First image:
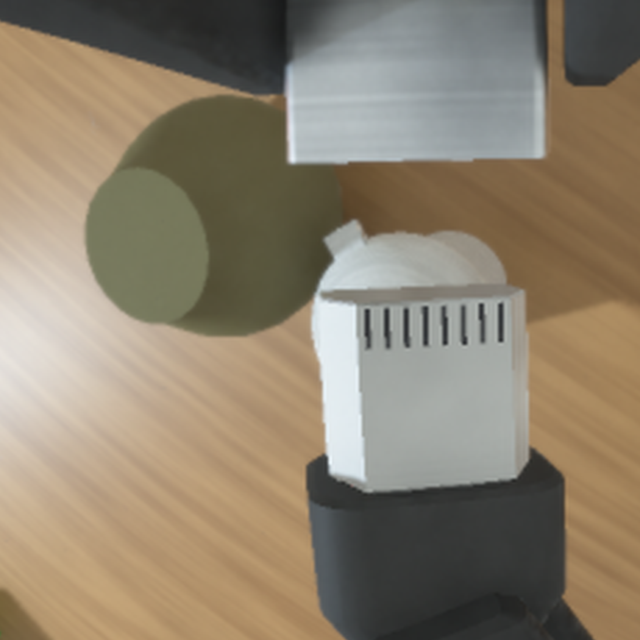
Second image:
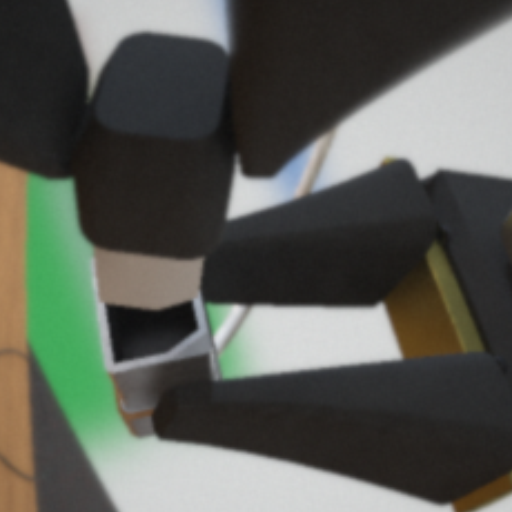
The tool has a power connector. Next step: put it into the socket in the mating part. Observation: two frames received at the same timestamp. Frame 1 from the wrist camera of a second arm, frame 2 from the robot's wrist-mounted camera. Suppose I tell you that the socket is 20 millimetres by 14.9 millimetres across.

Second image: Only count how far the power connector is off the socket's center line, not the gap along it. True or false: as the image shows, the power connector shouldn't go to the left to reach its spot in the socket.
False
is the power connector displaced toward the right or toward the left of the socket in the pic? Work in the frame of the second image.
toward the right
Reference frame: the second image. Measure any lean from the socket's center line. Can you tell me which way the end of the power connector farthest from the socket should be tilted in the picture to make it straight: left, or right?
Left
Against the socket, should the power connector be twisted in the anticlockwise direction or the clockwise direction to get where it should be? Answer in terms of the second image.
anticlockwise
